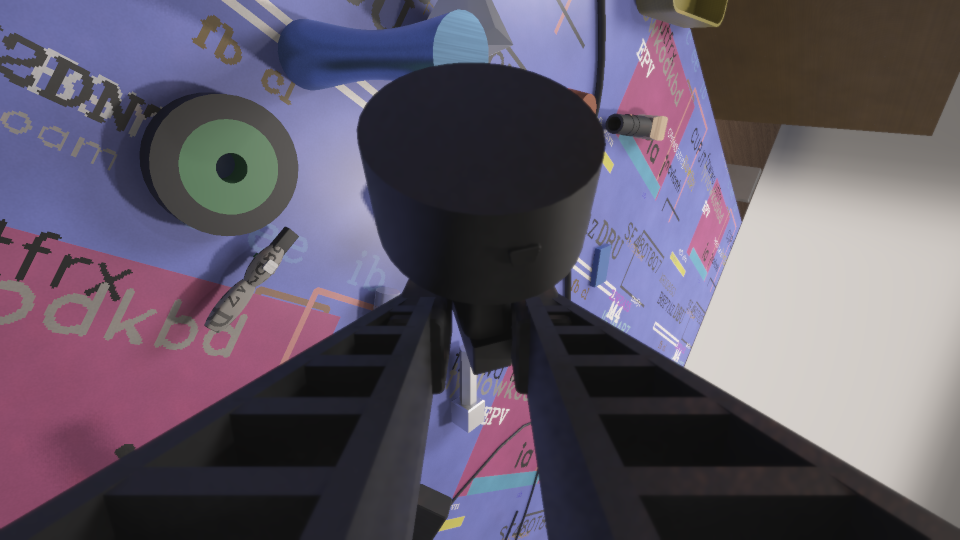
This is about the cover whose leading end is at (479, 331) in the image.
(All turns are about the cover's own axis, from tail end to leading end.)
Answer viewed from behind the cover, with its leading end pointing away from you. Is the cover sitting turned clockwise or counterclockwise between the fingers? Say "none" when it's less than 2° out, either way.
Counterclockwise
